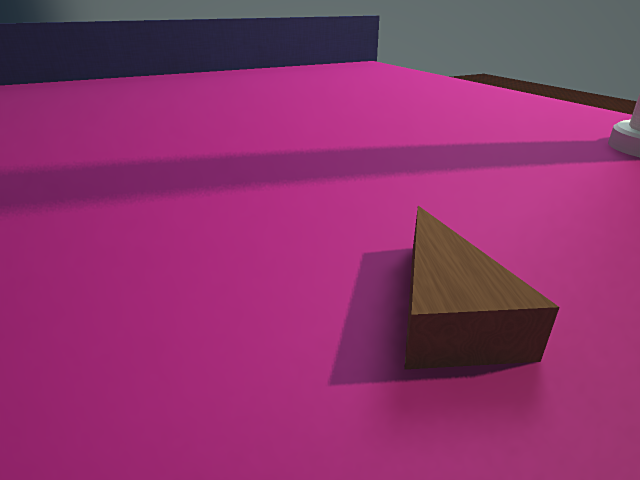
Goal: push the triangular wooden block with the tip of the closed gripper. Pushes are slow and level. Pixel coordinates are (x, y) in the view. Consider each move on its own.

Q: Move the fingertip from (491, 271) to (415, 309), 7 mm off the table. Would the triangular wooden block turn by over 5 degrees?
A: Yes

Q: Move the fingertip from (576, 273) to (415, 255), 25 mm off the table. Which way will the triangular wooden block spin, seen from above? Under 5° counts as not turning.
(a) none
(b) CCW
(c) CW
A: b

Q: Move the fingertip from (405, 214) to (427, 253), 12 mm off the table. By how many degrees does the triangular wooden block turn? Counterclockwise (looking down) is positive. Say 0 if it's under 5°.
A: 0

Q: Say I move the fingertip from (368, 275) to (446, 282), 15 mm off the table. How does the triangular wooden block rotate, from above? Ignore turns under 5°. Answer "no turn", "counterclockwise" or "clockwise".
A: clockwise

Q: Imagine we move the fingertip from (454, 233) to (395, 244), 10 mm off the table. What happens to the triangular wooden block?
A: It slides, and turns counterclockwise by about 25° (seen from above).

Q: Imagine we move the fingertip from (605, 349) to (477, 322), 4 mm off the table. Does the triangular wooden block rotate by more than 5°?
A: Yes.

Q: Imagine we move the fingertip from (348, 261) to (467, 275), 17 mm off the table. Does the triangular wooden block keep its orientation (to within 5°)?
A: No.

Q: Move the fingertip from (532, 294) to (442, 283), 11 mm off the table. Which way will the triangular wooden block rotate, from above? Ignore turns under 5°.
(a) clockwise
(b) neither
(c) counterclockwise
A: c
